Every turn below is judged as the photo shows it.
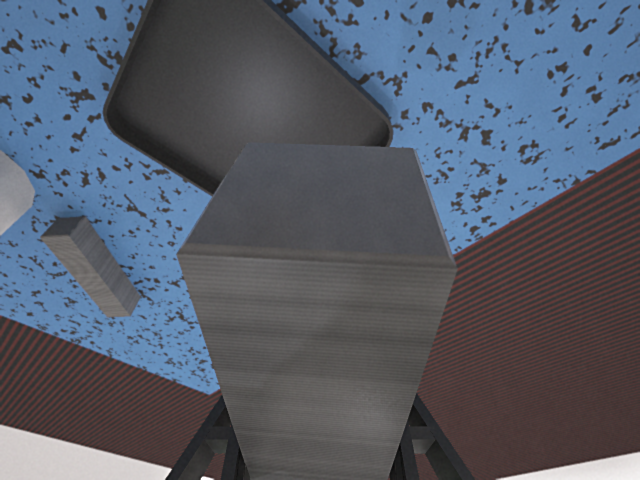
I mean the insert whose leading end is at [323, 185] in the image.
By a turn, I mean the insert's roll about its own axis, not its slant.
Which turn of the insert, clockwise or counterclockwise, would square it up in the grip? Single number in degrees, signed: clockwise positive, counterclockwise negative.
-4
